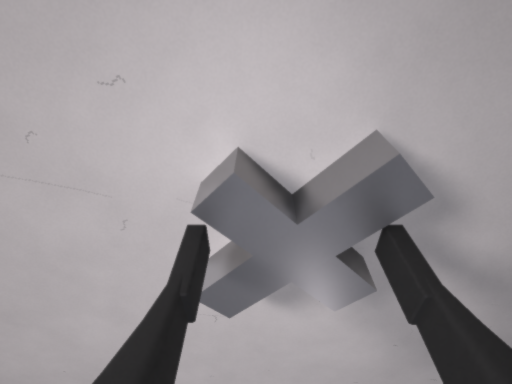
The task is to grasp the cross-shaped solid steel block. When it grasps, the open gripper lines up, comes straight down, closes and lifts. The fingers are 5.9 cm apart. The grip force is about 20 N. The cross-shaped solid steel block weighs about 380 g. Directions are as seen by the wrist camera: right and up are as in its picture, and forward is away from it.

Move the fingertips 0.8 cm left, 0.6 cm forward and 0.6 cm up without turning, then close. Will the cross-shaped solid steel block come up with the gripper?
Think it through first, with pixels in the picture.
Open fingertips: [188, 219] and [347, 219]
Their height above the table: 0.4 cm
Way in: a finger hits the cross-shaped solid steel block at [378, 229].
Answer: No

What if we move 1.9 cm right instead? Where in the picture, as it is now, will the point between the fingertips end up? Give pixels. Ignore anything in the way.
[347, 238]

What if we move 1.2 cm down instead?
[292, 271]

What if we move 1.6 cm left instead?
[248, 238]
